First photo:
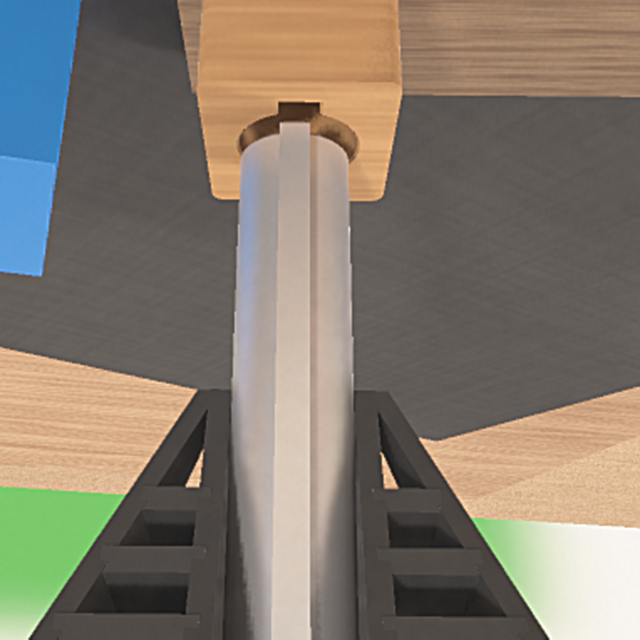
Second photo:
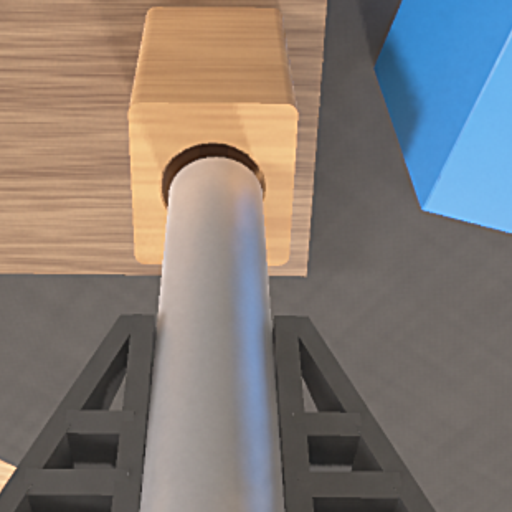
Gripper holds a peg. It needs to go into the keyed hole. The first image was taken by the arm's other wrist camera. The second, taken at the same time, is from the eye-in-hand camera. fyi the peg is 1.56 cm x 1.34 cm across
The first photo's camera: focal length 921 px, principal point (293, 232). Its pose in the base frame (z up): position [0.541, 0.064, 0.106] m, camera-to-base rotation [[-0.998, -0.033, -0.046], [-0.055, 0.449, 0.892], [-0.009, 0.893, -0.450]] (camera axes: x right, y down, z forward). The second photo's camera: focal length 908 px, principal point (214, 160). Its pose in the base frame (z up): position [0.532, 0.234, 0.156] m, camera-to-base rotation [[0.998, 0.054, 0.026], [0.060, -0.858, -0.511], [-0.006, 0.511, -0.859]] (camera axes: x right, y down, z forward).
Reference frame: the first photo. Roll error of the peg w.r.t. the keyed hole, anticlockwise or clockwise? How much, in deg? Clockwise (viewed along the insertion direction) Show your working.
Across its tip, its midline runs from (247, 157) to (341, 157)
Matched to the keyed hole, that would run from (247, 157) to (341, 157)
So it's rolled about 0°
Answer: 0°
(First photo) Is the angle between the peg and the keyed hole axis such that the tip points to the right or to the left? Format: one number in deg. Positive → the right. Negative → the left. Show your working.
Tip at (294, 157)
50 mm back along its center line: (291, 582)
If it were straight, that would be at (290, 582)
The difference has a component of 0.7 px to the right
At about 9.93 px/mm, that's 0.7 / 9.93 = 0.1 mm
Its back end leans asin(0.1 / 50) = 0° that way
Answer: 0
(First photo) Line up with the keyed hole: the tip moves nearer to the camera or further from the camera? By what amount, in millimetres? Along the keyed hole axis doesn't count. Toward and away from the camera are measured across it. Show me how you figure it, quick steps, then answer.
The first photo: tip at (294, 157), keyed hole at (298, 147)
The second photo: tip at (215, 194), keyed hole at (212, 188)
Let g be the gap along the axis, d the offset away from the first photo's camera, and s the offset to the right in the first photo
s ≈ -0.5 mm
In the first photo it looks 1.3 mm out along the axis: 0.85 g + 0.53 d = 1.3
In the second photo it looks 0.9 mm out along the axis: 0.54 g - 0.84 d + 0.01 s = 0.9
Solving: g = 1.6 mm, d = -0.1 mm
Answer: 0.1 mm further
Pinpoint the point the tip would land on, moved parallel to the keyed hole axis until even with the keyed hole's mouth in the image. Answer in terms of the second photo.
(215, 188)
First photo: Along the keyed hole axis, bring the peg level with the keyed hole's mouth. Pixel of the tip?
(294, 146)
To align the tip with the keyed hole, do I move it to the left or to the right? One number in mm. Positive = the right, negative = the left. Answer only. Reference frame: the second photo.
-0.5
